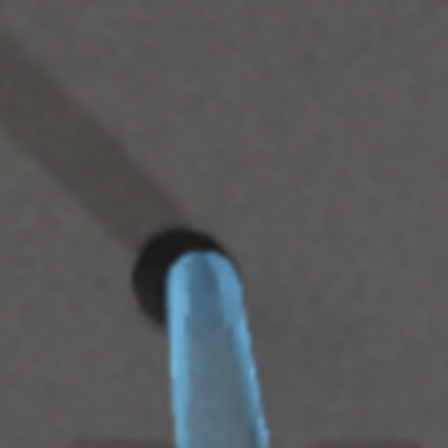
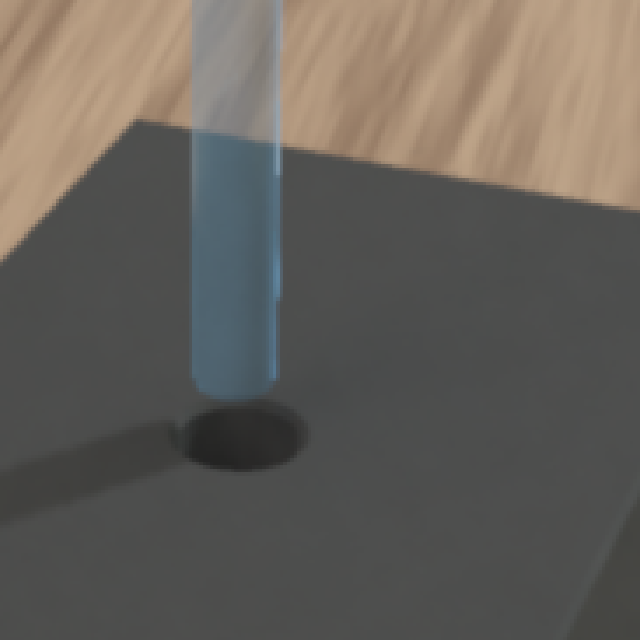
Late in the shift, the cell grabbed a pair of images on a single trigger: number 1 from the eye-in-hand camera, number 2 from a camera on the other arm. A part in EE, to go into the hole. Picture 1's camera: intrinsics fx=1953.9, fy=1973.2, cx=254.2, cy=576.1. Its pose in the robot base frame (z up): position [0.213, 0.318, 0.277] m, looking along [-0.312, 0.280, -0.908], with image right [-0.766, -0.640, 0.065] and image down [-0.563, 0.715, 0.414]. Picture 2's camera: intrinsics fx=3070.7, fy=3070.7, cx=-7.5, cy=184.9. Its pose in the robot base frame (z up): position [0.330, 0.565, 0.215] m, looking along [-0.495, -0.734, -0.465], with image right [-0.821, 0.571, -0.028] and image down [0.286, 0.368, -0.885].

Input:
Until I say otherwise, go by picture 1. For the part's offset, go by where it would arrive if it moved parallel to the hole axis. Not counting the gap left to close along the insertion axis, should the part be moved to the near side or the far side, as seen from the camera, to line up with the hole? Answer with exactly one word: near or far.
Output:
far
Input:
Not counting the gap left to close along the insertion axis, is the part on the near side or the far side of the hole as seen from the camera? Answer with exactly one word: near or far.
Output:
near
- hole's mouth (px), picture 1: [183, 281]
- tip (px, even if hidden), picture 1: [202, 284]
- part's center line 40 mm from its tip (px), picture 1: [216, 399]
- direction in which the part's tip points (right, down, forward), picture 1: [-0.06, -0.41, 0.91]
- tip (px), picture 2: [233, 380]
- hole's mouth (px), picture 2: [238, 433]
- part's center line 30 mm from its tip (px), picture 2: [235, 111]
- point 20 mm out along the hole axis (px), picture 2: [240, 257]
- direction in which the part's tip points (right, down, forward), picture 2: [0.03, 0.88, 0.47]
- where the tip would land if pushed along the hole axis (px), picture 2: [233, 420]
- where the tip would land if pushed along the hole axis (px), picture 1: [200, 273]
